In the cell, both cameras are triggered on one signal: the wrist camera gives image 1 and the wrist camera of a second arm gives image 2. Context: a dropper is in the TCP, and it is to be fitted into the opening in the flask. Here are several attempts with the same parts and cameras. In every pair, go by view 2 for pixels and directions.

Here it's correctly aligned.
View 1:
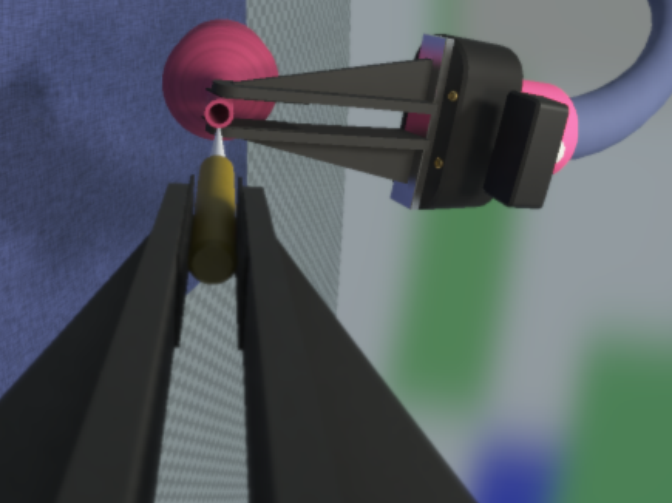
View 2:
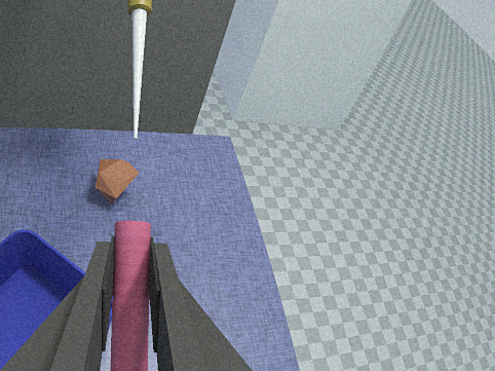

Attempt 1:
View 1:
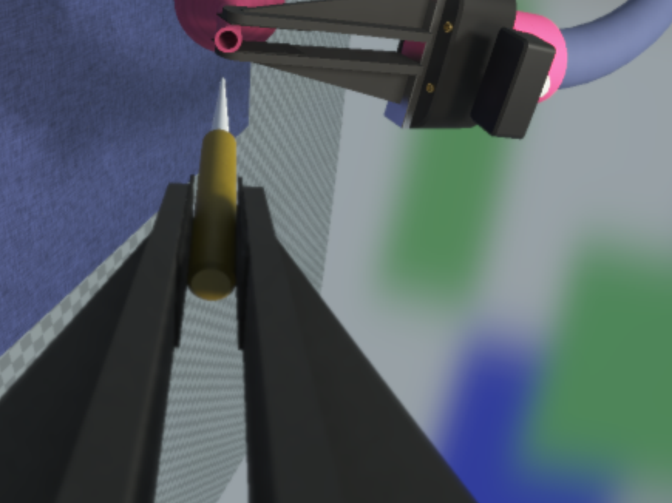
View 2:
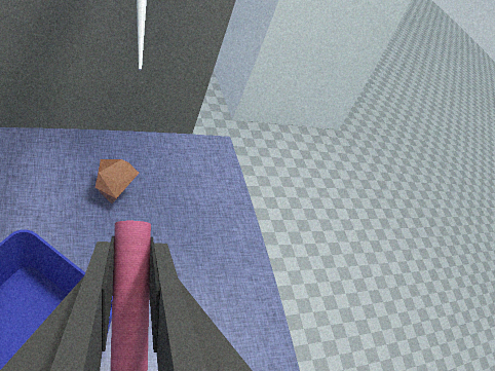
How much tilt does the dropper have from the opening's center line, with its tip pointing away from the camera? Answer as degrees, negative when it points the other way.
0.0
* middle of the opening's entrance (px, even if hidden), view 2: [132, 224]

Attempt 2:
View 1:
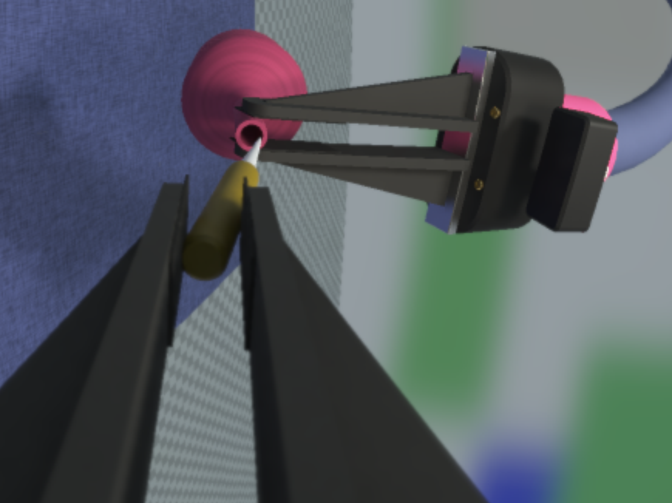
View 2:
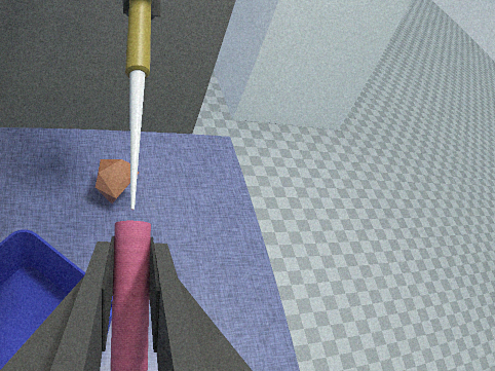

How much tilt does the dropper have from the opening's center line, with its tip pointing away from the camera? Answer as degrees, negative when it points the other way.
-8.3
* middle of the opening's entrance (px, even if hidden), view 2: [132, 224]
